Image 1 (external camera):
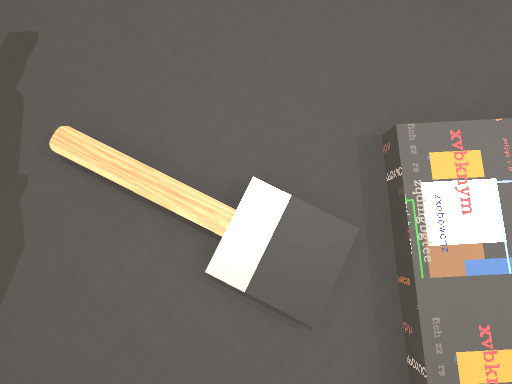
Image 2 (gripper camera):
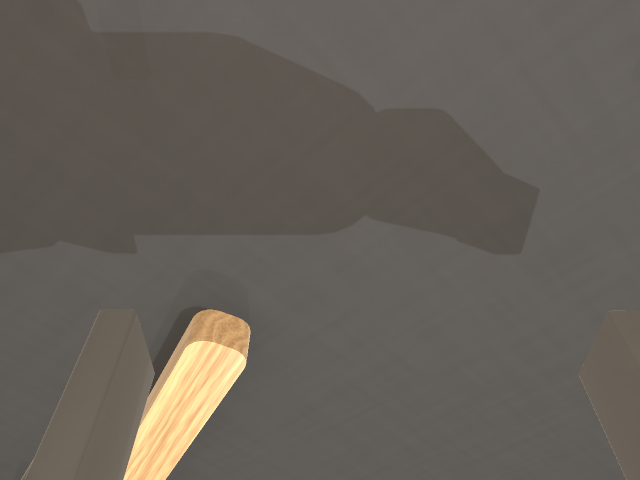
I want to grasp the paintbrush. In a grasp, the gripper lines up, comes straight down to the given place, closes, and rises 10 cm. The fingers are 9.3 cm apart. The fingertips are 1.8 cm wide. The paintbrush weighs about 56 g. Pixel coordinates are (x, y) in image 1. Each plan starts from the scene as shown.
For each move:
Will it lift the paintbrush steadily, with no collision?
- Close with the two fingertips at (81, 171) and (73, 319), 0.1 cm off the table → No.
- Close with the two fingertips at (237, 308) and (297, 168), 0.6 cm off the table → Yes.
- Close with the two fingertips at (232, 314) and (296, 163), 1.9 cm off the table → No.
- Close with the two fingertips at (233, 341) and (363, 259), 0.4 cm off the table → No.
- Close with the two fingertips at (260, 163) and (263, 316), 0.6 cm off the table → Yes.
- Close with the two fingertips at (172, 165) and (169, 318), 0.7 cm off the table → Yes.
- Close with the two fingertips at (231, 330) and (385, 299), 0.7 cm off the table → No.
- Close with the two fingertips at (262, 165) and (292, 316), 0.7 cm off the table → No.
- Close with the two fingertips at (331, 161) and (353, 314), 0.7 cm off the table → No.
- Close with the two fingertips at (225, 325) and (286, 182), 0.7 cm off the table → Yes.
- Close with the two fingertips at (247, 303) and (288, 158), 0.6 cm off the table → Yes.
